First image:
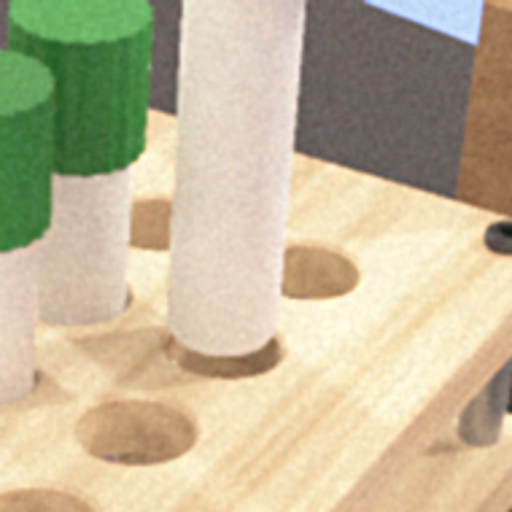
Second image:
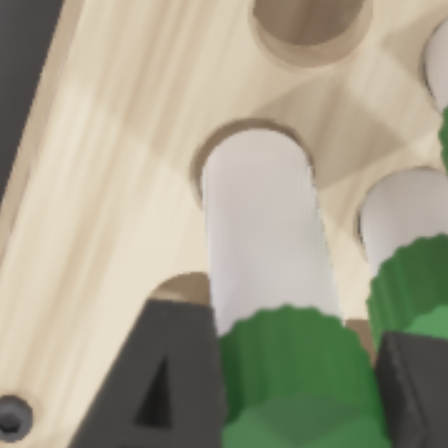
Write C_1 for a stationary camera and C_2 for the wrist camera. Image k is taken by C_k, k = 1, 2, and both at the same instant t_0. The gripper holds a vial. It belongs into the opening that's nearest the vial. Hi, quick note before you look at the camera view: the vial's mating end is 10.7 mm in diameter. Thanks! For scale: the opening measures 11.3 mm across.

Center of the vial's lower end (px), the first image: [221, 329]
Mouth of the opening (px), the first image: [224, 344]
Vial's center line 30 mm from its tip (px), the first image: [241, 41]
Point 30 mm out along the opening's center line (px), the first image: [245, 60]
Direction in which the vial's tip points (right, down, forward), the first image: [-0.03, 0.78, 0.63]
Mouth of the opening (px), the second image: [251, 175]
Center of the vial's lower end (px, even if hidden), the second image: [256, 177]
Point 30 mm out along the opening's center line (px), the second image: [271, 315]
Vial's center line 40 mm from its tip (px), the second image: [286, 377]
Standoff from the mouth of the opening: 2.1 mm
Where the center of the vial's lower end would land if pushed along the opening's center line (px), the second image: [255, 168]
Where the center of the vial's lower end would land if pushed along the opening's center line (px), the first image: [219, 347]
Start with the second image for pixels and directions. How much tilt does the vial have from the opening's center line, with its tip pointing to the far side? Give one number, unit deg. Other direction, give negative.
0
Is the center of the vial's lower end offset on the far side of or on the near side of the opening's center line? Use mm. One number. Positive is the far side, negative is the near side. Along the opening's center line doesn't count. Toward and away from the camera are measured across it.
-0.6
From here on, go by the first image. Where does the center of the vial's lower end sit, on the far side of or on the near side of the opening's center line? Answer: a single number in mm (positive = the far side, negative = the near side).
-0.6
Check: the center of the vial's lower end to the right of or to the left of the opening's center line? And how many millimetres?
Left, 0.4 mm
